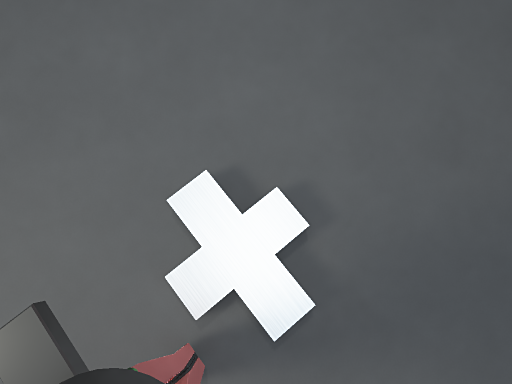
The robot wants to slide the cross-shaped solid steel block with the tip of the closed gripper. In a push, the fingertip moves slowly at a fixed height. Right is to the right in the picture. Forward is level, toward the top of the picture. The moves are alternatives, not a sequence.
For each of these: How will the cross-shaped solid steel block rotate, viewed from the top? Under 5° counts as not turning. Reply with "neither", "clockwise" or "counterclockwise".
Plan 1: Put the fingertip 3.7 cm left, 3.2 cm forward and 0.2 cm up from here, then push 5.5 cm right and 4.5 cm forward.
clockwise
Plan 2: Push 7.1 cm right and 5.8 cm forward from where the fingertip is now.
counterclockwise
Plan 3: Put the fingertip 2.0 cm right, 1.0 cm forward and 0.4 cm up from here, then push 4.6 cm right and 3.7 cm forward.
counterclockwise
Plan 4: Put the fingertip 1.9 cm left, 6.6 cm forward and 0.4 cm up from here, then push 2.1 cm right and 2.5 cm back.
counterclockwise
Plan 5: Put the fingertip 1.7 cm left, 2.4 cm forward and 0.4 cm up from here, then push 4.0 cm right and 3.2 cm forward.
neither
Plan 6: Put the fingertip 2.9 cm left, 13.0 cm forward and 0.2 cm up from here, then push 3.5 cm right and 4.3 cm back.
neither
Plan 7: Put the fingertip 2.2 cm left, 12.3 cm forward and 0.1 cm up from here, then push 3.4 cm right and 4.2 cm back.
neither
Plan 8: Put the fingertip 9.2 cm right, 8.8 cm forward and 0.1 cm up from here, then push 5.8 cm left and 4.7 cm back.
clockwise
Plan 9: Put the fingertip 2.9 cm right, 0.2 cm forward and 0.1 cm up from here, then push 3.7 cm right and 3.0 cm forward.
counterclockwise
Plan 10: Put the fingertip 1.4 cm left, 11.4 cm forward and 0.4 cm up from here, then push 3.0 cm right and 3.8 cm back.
neither
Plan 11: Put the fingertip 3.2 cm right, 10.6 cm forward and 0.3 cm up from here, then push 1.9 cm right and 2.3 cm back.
clockwise
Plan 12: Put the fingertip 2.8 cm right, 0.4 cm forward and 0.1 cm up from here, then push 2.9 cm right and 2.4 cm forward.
counterclockwise
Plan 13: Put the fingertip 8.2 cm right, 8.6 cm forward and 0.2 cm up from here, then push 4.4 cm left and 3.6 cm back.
clockwise
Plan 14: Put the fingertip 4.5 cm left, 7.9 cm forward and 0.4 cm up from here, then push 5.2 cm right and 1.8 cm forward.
clockwise
